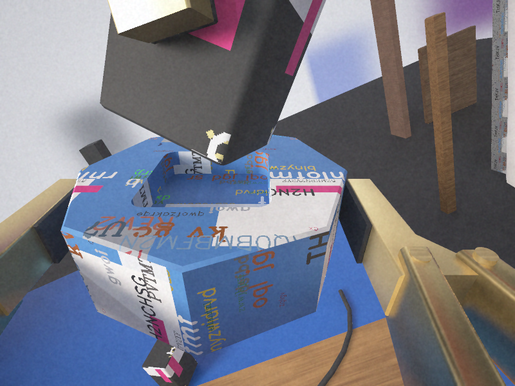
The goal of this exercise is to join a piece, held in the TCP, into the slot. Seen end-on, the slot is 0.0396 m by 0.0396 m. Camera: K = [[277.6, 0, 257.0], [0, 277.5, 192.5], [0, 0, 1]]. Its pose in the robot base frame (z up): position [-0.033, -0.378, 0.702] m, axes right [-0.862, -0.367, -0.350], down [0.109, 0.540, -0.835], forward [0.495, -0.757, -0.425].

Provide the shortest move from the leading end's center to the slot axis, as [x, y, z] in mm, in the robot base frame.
[-0.2, -4.3, -0.4]
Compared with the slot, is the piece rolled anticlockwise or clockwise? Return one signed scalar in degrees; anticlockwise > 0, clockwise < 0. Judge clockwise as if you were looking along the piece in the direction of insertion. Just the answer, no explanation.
-21
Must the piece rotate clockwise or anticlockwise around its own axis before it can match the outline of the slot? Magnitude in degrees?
anticlockwise, 21°
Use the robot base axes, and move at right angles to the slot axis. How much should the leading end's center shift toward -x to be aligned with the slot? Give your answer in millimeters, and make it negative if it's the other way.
0
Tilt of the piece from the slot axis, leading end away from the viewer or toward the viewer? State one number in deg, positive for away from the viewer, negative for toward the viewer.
-1
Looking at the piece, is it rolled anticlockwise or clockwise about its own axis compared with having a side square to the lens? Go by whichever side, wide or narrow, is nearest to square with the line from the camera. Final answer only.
clockwise
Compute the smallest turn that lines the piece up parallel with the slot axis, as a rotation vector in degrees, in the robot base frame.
[-12, 17, -3]
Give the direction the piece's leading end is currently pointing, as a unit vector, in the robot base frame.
[0.59, 0.28, -0.75]
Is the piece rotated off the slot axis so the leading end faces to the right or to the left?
left
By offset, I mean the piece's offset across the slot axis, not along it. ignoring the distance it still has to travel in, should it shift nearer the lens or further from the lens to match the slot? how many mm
further from the lens, 3 mm
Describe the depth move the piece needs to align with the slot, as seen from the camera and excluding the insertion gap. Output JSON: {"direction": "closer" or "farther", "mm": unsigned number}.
{"direction": "farther", "mm": 3}
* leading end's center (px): [196, 128]
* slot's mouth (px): [210, 174]
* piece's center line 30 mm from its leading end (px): [228, 14]
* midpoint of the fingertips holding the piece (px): [224, 49]
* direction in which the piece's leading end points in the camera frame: [-0.35, 0.84, 0.40]
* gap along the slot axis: 17 mm
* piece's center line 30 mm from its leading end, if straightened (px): [182, 3]
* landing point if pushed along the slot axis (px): [202, 179]
